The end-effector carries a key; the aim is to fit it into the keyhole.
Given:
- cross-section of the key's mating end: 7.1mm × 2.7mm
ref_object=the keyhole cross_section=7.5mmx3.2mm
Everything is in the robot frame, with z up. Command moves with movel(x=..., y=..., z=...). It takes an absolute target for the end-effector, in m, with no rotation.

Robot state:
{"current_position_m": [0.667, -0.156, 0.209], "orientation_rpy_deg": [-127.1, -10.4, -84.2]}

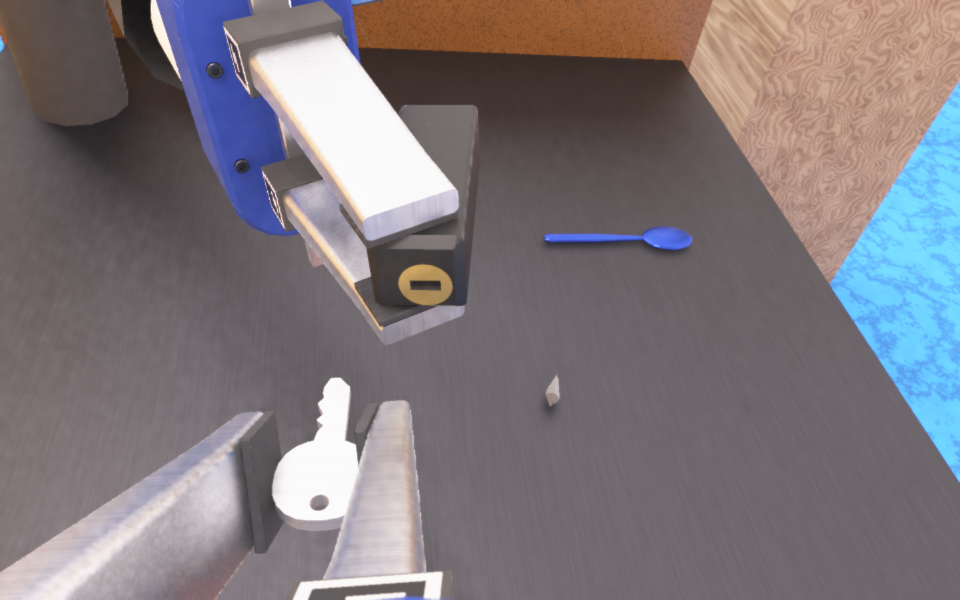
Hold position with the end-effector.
movel(x=0.667, y=-0.156, z=0.209)
